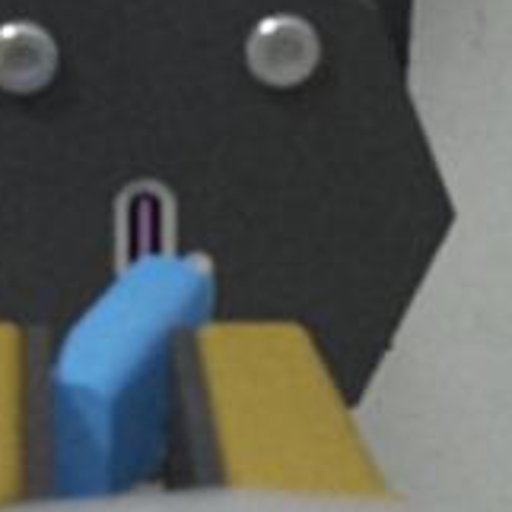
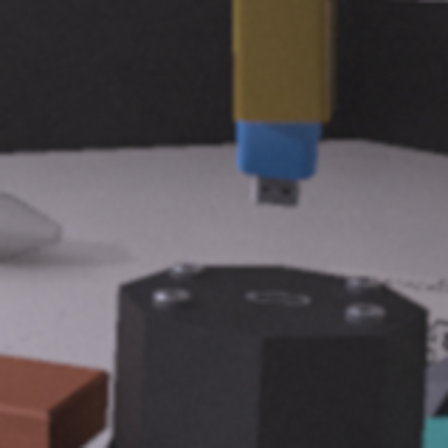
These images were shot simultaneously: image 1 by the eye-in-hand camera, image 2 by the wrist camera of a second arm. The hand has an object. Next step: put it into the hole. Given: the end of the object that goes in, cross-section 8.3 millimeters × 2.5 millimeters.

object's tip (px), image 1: (198, 297)
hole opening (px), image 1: (145, 237)
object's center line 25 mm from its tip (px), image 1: (80, 441)
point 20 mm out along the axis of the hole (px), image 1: (159, 335)
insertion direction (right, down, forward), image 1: [0.00, -0.43, 0.90]
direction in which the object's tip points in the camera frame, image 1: [0.41, -0.42, 0.81]
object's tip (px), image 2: (275, 202)
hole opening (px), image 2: (278, 298)
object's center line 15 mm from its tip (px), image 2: (278, 129)
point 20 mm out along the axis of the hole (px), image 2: (283, 183)
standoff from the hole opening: 16 mm
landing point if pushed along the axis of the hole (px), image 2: (271, 293)
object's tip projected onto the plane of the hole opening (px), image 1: (184, 221)
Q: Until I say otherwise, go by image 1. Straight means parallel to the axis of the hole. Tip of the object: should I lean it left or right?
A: Left.
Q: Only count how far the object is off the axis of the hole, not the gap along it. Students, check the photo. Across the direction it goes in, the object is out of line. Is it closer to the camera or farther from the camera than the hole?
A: Closer
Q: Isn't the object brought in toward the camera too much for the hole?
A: Yes
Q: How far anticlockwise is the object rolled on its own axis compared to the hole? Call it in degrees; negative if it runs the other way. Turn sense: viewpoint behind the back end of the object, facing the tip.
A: -2
